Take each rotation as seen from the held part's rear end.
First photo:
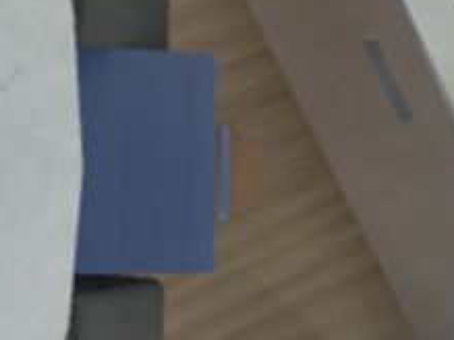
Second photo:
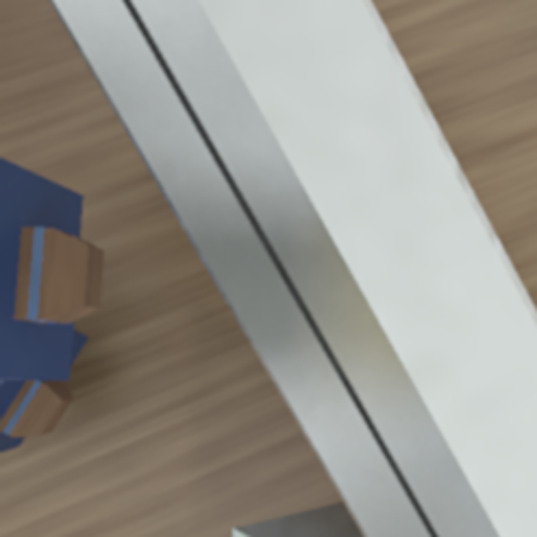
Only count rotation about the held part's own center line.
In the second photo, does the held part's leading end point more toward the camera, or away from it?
toward
